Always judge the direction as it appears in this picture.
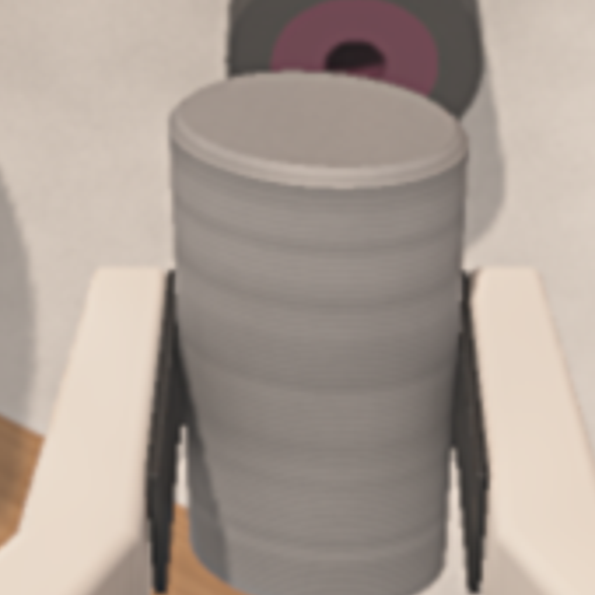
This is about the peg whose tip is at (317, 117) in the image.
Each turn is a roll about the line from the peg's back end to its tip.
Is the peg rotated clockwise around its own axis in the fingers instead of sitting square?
yes
